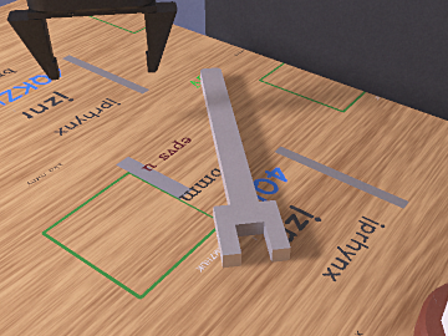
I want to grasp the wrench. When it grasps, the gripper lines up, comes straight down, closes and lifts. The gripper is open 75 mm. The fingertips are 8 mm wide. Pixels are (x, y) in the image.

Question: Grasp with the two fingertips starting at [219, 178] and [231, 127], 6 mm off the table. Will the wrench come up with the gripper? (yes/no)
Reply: no
